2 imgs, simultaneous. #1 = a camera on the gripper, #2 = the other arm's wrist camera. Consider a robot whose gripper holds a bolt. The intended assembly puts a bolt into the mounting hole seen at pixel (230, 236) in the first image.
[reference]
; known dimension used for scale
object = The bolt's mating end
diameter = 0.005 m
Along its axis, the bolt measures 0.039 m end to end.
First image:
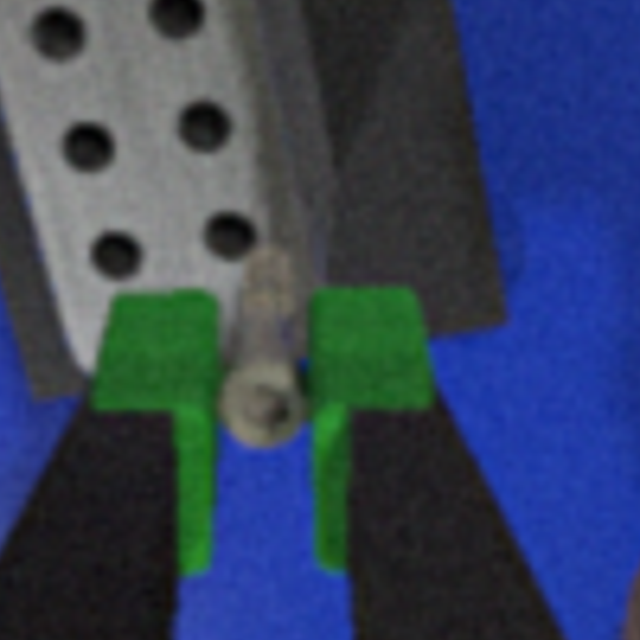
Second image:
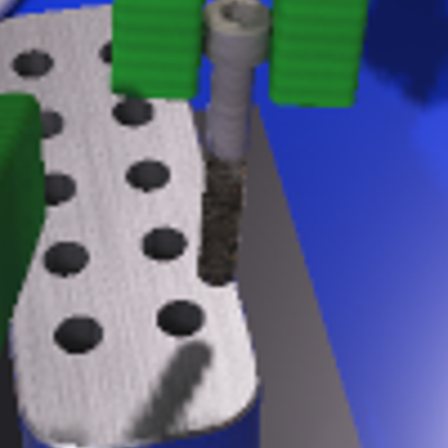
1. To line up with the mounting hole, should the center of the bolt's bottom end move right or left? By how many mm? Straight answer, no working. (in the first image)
4.4 mm left
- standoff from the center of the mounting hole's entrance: 8.1 mm
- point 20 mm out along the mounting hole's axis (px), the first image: (212, 314)

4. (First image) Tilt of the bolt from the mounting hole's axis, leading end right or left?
left
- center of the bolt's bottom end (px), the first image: (266, 266)
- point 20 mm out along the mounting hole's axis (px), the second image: (177, 207)
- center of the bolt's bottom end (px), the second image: (216, 274)
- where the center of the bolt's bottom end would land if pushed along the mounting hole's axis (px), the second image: (216, 317)
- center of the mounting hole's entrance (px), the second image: (180, 318)

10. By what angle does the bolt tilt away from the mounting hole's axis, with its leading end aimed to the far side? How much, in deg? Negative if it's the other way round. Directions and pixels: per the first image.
6.3

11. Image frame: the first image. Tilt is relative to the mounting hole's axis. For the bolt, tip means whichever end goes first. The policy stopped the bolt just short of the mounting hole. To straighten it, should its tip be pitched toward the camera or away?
Its tip should be pitched toward the camera.
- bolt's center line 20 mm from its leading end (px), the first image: (265, 331)
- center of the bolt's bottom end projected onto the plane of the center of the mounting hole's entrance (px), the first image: (271, 236)
